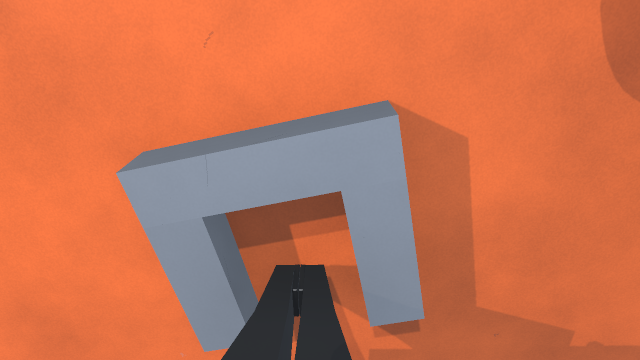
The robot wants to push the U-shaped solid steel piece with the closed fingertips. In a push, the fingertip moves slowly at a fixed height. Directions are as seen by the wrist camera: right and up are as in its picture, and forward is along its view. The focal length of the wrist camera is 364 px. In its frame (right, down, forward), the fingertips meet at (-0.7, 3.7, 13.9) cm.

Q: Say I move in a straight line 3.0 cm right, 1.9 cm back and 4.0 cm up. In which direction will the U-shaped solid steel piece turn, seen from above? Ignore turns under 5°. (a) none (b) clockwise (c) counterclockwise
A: c

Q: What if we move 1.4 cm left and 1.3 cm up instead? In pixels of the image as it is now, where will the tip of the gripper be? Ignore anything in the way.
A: (265, 241)
